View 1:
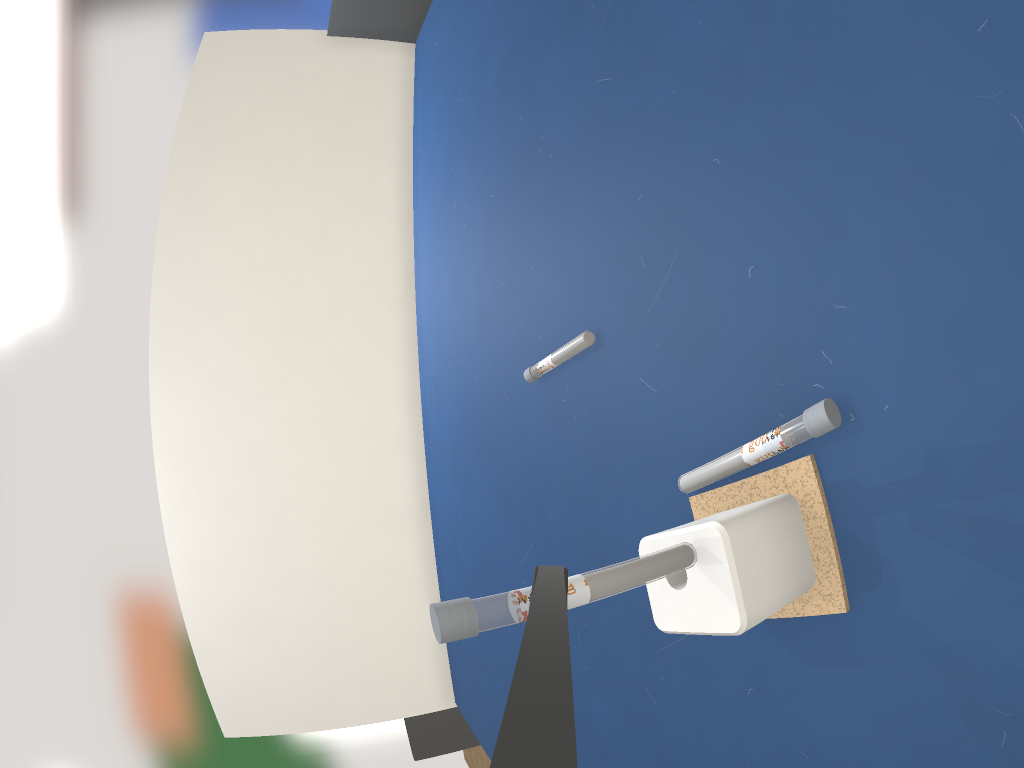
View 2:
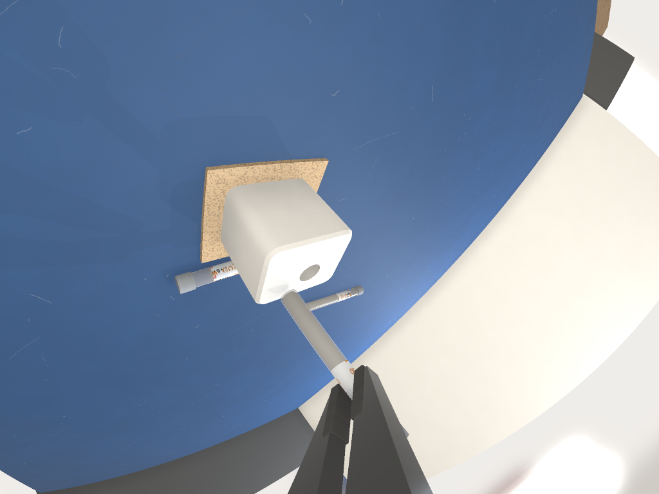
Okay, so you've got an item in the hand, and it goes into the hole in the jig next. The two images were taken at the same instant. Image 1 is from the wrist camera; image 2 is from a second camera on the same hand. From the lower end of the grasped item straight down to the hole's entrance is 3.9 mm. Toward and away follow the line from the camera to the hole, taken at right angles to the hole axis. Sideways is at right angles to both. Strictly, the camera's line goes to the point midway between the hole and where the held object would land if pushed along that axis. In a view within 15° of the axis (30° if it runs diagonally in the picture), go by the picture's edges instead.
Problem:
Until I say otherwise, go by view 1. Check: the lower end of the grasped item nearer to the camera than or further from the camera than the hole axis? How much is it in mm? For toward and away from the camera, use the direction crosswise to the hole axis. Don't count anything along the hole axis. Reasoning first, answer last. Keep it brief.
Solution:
View 1: tip at (688, 554), hole at (675, 574)
View 2: tip at (288, 294), hole at (309, 273)
Let g be the gap along the axis, d the offset away from view 1's camera, and s the offset downward in view 1
s ≈ -5.8 mm
In view 1 it looks -7.2 mm out along the axis: 0.77 g + 0.63 d + 0.01 s = -7.2
In view 2 it looks -16.9 mm across the axis (right is positive): 0.88 d + 0.47 s = -16.9
Solving: g = 3.9 mm, d = -16.1 mm
=> Nearer, 16.1 mm

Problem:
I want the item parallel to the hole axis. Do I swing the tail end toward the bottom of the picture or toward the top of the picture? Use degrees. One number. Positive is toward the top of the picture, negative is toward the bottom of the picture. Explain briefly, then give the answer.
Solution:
Tip at (688, 554)
50 mm back along its center line: (575, 591)
If it were straight, that would be at (576, 592)
The difference has a component of 1.3 px toward the top of the picture
At about 3.0 px/mm, that's 1.3 / 3.0 = 0.4 mm
Its tail end leans asin(0.4 / 50) = 0° that way
=> 0

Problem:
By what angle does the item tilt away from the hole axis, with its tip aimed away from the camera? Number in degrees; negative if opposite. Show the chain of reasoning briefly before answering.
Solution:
Tip at (688, 554)
50 mm back along its center line: (575, 591)
If it were straight, that would be at (576, 592)
The difference has a component of 0.6 px further from the camera
At about 1.43 px/mm, that's 0.6 / 1.43 = 0.4 mm
Its tail end leans asin(0.4 / 50) = 0° that way
=> 0
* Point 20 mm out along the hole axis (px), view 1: (637, 588)
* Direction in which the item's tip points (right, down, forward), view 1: [0.92, -0.05, 0.39]
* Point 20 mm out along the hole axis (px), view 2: (330, 299)
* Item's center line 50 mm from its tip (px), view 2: (341, 369)
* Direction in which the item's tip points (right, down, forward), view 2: [-0.57, -0.68, 0.45]
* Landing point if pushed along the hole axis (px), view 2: (284, 289)
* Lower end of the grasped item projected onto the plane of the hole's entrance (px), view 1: (695, 551)

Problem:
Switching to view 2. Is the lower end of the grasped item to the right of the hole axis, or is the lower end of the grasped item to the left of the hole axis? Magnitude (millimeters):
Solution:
Left, 17.0 mm

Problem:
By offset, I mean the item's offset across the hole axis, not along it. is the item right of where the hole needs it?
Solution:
no
